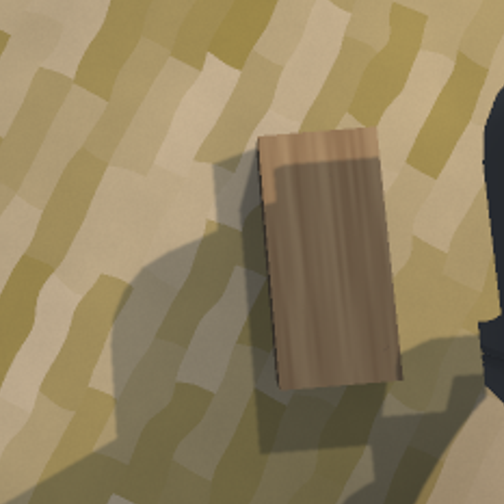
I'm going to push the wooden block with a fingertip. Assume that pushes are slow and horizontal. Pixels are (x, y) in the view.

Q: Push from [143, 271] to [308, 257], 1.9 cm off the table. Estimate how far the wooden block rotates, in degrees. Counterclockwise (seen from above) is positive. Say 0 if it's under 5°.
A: 0

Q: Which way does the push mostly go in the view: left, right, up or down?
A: right
